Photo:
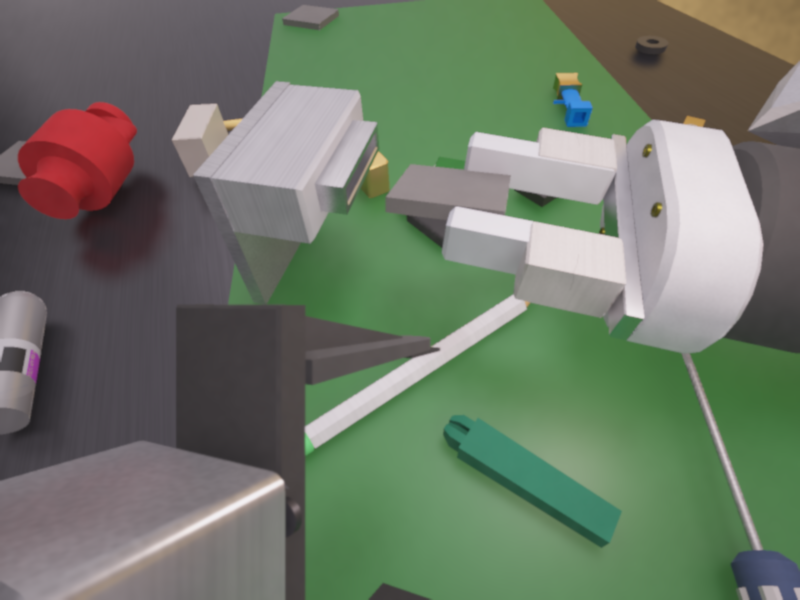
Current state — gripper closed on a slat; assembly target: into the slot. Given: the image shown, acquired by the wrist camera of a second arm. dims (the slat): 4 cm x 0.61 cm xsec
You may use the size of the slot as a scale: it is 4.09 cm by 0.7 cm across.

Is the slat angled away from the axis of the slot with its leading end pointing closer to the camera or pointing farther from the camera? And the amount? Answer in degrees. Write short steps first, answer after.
If it were straight, the slat would be seen about 77° from end-on
It's seen about 77° from end-on
Its back end leans 77 - 77 = 0°
Answer: 0°

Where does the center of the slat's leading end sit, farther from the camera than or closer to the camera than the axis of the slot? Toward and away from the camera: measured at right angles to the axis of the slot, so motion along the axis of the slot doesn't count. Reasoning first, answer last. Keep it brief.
Leading end at x=398, y=186, slot at x=362, y=166
Gap along the axis ≈ 17.4 mm
Pushed straight in, it lands at x=358, y=181
Its miss has a component of 2.9 px closer to the camera
Scale that way ≈ 0.73 px/mm
Offset = 2.9 / 0.73 = 4.0 mm
Answer: Closer

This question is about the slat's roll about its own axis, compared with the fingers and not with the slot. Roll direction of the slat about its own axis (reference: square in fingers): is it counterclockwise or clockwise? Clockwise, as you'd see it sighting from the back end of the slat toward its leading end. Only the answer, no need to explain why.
Clockwise

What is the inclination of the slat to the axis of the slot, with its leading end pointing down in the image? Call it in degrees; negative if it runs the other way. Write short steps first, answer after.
Leading end at x=398, y=186
30 mm back along its center line: x=471, y=194
If it were straight, that would be at x=471, y=195
The difference has a component of 0.7 px up in the image
At about 2.58 px/mm, that's 0.7 / 2.58 = 0.3 mm
Its back end leans asin(0.3 / 30) = 1° that way, so its leading end points down in the image
Answer: 1

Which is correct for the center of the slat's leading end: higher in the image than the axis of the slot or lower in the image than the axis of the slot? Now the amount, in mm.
6.2 mm lower

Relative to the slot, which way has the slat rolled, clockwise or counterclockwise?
Clockwise
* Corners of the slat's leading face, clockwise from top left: x=410, y=164, x=409, y=177, x=385, y=212, x=385, y=196
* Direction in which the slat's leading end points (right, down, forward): [-0.97, -0.16, 0.20]
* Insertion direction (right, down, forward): [-0.97, -0.17, 0.19]
